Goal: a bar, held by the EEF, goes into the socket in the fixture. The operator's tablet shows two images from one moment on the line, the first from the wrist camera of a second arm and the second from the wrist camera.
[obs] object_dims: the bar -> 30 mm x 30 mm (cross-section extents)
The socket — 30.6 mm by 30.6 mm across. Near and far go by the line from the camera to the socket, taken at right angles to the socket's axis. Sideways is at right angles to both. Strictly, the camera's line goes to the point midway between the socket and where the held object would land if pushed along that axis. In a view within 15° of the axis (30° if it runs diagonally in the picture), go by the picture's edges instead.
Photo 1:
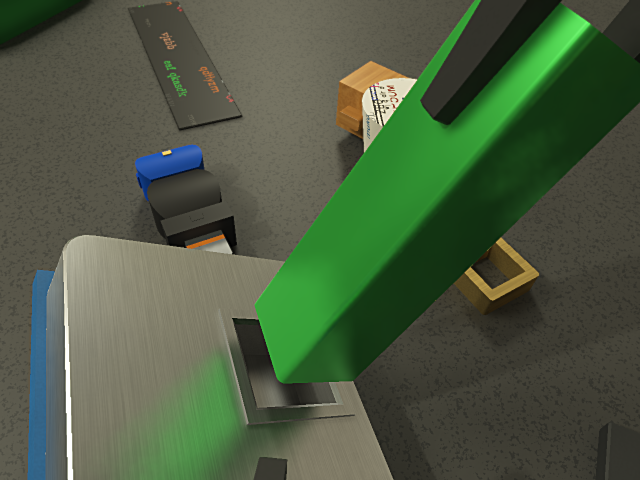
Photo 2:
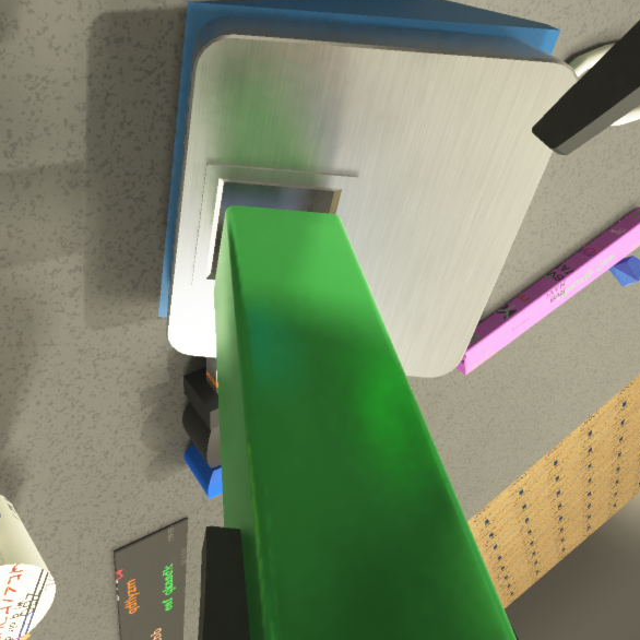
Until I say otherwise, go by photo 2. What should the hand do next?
It's lined up and straight, so slide it straight in.
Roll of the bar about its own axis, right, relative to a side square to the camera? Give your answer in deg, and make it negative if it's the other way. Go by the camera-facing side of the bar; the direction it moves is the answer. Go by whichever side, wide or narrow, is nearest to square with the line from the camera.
19
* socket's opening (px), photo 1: (287, 361)
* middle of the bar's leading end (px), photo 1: (304, 341)
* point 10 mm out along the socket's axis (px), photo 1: (302, 344)
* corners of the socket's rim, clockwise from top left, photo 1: (236, 321), (310, 325), (338, 400), (259, 405)
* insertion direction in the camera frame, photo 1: [-0.51, 0.68, 0.53]
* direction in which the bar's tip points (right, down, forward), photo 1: [-0.51, 0.68, 0.53]
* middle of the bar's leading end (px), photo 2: (274, 258)
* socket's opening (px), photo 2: (270, 236)
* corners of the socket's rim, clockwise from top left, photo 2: (223, 183), (335, 193), (312, 284), (210, 275)
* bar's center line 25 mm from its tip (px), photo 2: (285, 314)
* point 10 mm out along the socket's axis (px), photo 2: (273, 254)
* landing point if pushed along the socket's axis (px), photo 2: (269, 236)
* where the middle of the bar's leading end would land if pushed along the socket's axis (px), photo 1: (287, 360)
